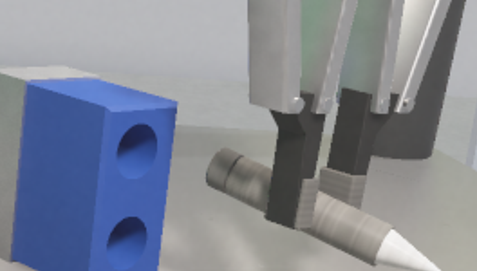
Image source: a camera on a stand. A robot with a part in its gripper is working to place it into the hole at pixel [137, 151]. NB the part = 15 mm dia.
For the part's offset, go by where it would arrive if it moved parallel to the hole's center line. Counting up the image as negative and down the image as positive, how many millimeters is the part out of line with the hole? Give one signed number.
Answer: -3.9 mm
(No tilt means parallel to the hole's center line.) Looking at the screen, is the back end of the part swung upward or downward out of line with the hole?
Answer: downward
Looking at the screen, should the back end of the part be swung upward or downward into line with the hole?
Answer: upward
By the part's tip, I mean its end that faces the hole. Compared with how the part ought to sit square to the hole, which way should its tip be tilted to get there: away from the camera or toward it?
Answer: Away from the camera
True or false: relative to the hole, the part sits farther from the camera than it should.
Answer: True
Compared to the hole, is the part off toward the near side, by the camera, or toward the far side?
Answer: Toward the far side, 13.1 mm.
